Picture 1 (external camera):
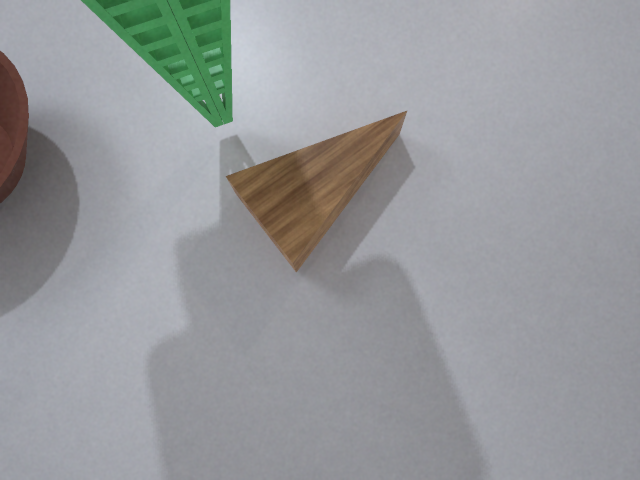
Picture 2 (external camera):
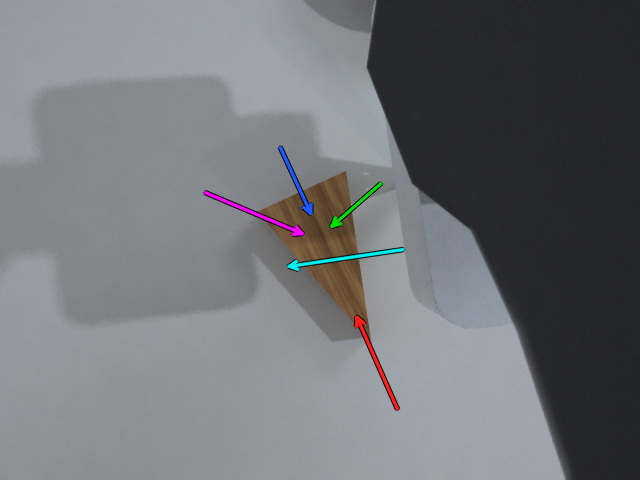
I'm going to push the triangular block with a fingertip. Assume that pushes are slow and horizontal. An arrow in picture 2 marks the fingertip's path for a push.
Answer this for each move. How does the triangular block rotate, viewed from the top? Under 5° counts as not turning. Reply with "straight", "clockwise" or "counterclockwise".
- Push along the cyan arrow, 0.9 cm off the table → clockwise
